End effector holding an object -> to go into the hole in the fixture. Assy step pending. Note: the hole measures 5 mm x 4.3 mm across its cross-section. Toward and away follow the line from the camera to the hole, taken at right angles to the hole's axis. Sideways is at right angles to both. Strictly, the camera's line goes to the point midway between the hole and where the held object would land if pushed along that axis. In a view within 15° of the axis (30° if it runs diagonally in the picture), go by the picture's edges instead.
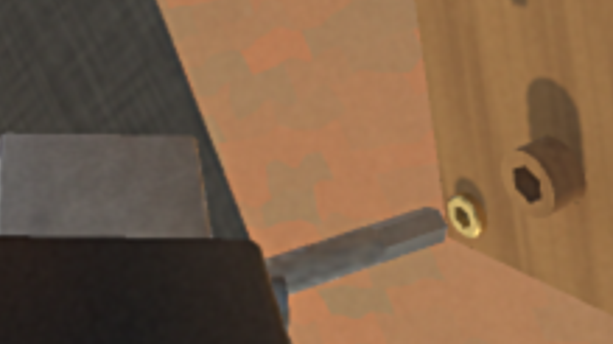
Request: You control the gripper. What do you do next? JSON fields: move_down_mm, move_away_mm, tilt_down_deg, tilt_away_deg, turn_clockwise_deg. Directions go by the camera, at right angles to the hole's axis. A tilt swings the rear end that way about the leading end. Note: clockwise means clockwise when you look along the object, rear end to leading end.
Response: {"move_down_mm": 0.2, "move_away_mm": -4.7, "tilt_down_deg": 4, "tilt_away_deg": 1, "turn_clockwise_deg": -20}
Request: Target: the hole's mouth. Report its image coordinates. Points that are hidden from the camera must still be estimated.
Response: (527, 184)
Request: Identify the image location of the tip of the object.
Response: (437, 223)
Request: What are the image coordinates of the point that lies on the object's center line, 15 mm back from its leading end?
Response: (338, 256)
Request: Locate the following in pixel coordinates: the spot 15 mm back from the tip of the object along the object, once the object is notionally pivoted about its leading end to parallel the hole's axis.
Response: (341, 266)
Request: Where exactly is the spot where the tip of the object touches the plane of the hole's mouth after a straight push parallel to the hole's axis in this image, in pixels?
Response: (504, 192)
